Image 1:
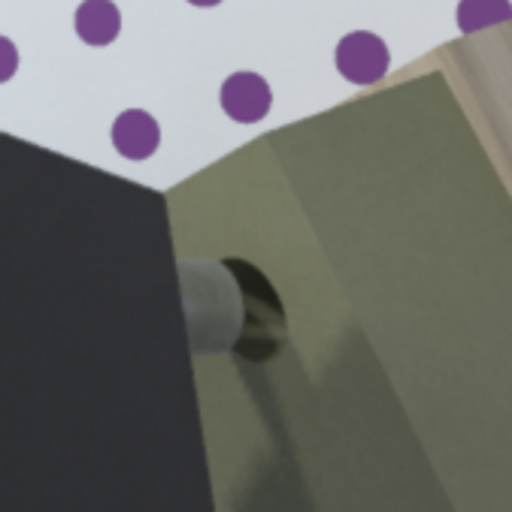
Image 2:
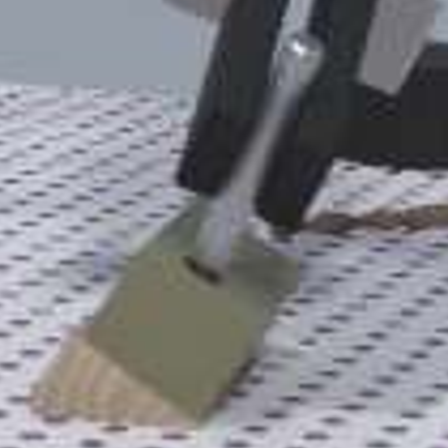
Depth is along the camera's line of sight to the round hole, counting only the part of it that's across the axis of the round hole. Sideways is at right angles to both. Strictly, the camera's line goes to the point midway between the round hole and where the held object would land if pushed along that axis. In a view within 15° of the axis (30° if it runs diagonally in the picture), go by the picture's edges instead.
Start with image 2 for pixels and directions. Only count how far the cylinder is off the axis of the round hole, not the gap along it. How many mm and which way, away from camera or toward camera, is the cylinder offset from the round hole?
1 mm toward the camera.

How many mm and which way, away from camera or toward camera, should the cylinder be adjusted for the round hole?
1 mm away from the camera.

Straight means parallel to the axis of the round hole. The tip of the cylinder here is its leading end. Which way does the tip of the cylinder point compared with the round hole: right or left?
Right

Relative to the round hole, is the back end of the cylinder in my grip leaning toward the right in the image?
No

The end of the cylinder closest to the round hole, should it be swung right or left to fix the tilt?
It should be swung left.

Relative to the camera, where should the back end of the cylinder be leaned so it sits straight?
Away from the camera
